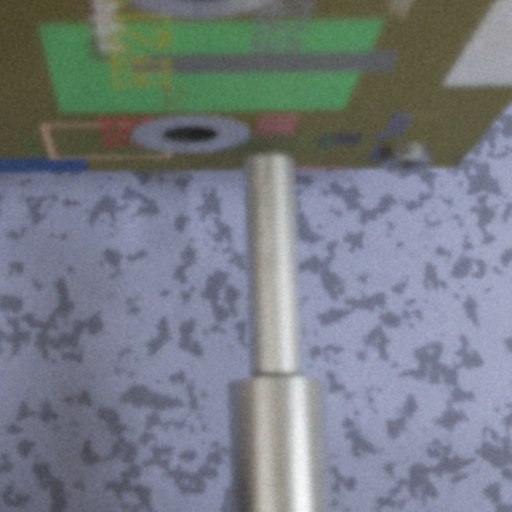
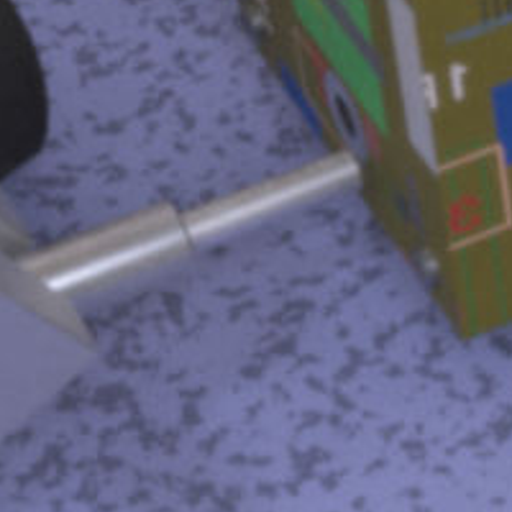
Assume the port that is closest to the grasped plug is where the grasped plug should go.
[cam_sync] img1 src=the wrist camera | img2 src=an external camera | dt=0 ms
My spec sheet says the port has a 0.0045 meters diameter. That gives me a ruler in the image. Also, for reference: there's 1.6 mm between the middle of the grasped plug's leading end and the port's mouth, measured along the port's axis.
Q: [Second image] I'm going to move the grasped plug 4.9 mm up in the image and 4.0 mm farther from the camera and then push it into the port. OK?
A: Yes. It's already straight, so go ahead.
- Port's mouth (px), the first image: (190, 134)
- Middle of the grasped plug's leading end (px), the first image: (268, 155)
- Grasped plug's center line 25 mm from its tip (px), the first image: (280, 477)
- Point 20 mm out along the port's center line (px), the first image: (194, 387)
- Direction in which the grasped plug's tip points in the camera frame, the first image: [0.00, -0.97, 0.26]
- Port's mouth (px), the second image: (346, 116)
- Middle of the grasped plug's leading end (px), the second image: (359, 166)
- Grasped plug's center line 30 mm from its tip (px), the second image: (54, 285)
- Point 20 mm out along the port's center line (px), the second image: (147, 192)
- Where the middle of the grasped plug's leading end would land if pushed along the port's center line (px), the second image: (374, 160)
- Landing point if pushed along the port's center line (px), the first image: (267, 136)
